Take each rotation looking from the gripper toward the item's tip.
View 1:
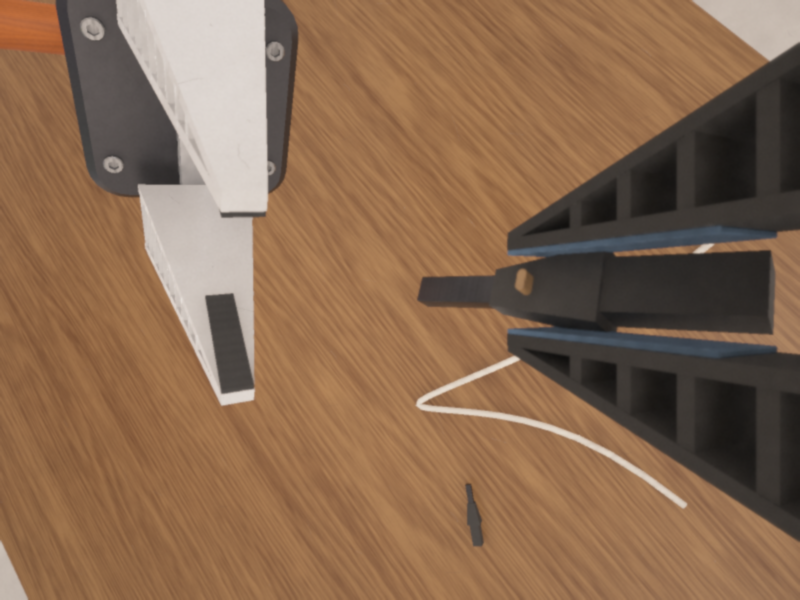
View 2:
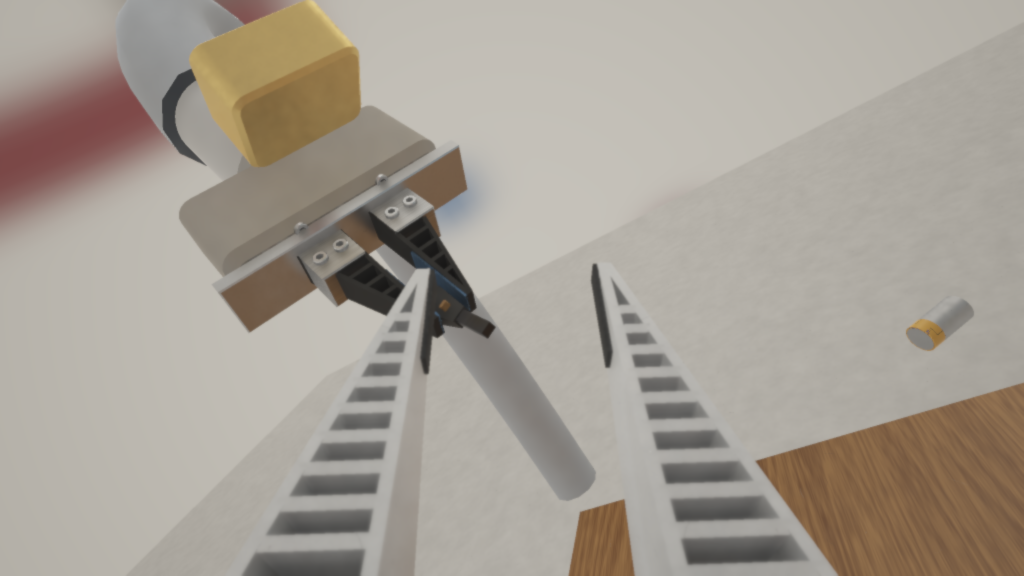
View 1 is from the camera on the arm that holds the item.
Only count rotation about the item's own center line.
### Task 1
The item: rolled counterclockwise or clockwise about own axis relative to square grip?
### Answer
clockwise
